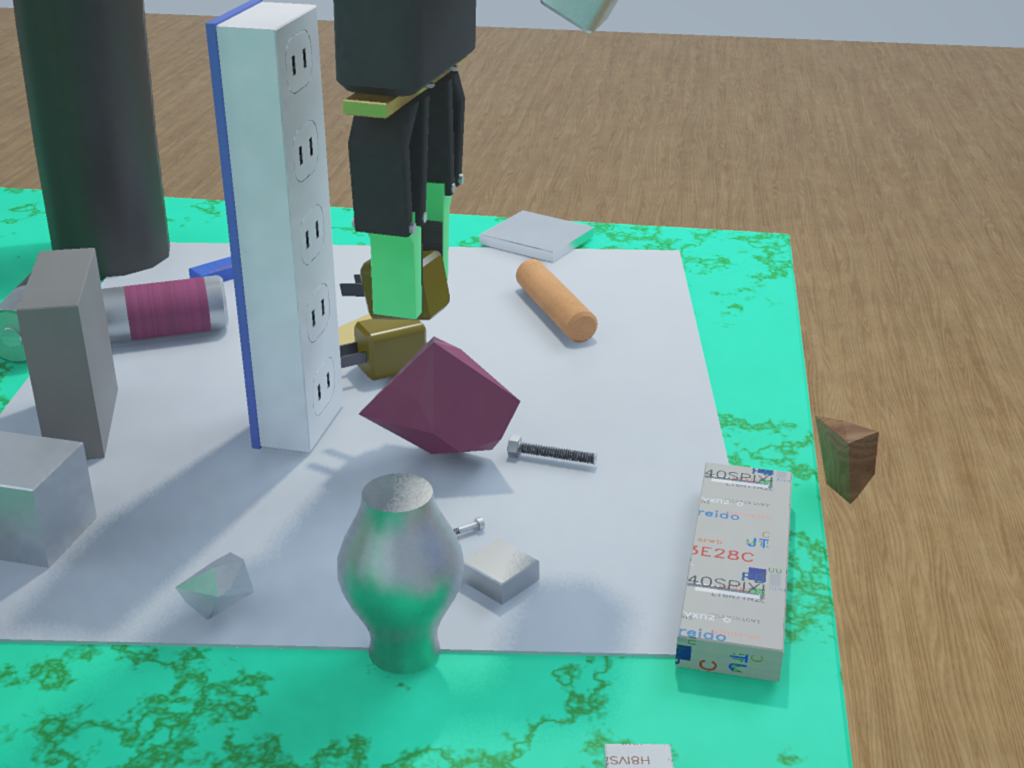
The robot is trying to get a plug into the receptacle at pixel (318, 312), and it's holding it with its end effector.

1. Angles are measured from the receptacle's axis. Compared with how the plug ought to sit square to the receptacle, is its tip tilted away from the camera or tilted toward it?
Away from the camera

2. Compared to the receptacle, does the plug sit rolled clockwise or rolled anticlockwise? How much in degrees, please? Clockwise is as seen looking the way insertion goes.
2° clockwise

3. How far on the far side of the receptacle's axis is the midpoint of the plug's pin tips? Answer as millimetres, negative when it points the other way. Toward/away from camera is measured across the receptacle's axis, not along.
+8.1

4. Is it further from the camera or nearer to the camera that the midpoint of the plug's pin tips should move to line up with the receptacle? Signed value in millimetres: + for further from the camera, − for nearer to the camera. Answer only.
-8.1

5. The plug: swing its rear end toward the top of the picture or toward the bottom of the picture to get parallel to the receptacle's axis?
down

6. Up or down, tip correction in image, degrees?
Up 4°
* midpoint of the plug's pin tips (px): x=347, y=285
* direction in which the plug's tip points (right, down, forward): [-0.89, -0.04, 0.45]
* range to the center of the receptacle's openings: 60.3 cm
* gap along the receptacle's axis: 10.6 mm
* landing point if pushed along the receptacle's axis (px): x=326, y=283
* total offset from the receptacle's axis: 16.6 mm
